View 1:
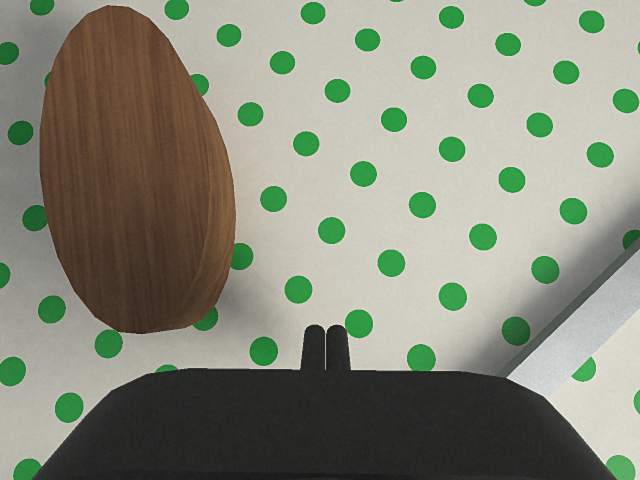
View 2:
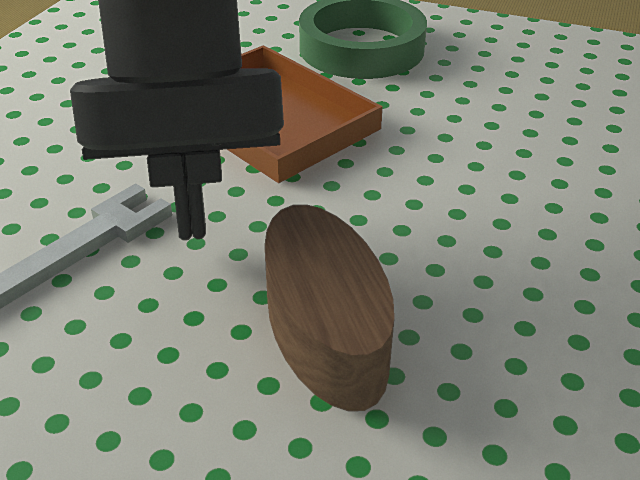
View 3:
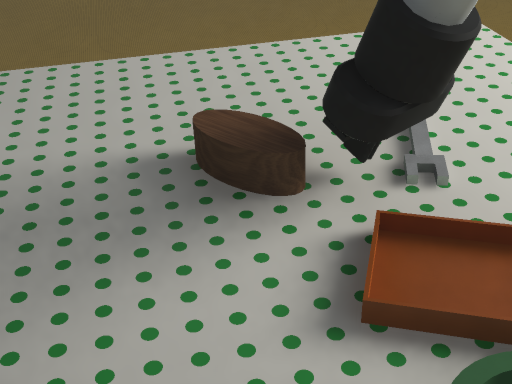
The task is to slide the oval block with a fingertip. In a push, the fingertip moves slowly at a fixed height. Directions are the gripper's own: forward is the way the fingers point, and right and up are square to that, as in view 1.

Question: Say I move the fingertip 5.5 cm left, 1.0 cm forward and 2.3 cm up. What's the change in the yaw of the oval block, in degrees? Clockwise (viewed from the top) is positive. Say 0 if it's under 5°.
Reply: 15

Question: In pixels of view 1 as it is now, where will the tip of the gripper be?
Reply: (165, 278)

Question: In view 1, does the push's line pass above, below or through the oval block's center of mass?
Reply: Below it
